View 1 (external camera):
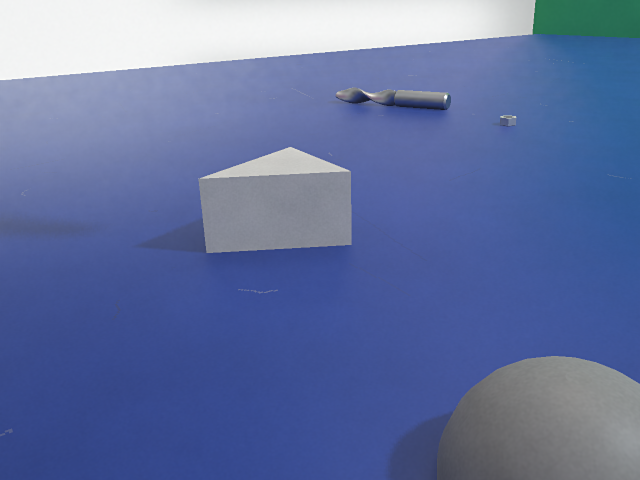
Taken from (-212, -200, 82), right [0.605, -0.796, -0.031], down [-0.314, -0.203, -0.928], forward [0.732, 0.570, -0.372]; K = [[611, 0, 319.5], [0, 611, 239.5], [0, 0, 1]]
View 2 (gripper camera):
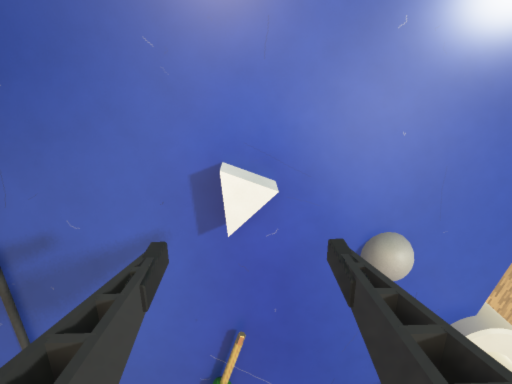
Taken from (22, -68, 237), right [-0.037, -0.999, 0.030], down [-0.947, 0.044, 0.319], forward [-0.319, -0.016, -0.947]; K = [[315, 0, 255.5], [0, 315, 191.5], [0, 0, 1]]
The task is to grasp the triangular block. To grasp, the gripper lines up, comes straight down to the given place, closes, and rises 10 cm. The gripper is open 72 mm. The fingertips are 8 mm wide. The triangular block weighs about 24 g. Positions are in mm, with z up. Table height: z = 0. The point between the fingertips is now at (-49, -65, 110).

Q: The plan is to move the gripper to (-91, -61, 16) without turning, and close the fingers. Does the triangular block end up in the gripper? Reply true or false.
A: false

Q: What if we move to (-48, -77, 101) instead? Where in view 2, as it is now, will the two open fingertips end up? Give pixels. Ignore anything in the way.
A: (197, 240) and (346, 238)

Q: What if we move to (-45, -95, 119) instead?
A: (233, 253) and (402, 249)
